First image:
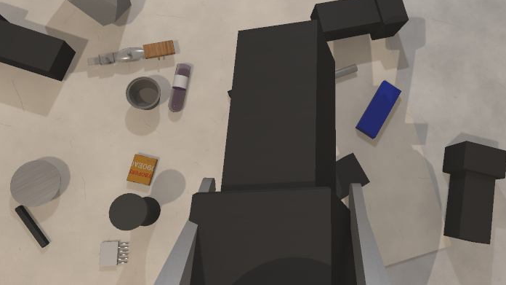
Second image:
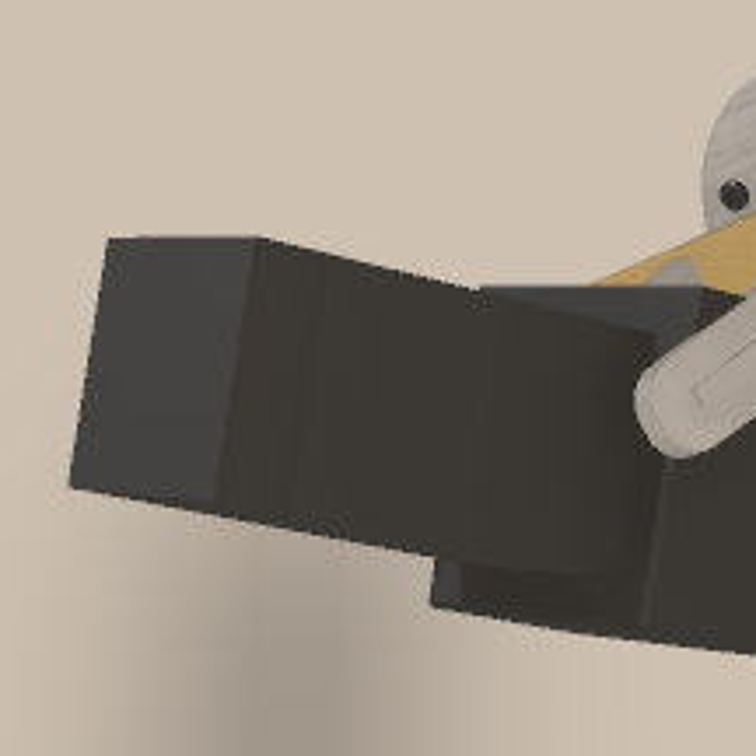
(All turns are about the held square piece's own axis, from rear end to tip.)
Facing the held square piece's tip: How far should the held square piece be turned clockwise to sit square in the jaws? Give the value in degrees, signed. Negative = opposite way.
-17
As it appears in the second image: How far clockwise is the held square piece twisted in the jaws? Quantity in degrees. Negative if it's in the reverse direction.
17
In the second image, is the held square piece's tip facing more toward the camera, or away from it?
toward
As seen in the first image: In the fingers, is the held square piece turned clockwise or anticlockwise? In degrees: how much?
17° anticlockwise
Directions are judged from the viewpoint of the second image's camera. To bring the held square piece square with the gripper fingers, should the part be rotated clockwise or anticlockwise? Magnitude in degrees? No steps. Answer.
17° anticlockwise
